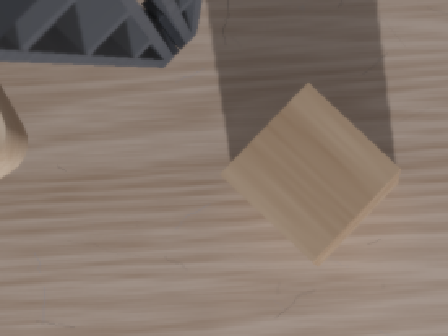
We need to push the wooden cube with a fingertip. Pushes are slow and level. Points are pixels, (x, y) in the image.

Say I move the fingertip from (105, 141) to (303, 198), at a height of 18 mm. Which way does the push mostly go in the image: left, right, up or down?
right

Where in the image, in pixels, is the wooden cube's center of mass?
(313, 178)

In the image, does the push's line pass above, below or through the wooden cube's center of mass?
Below it

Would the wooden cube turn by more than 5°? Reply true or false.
true
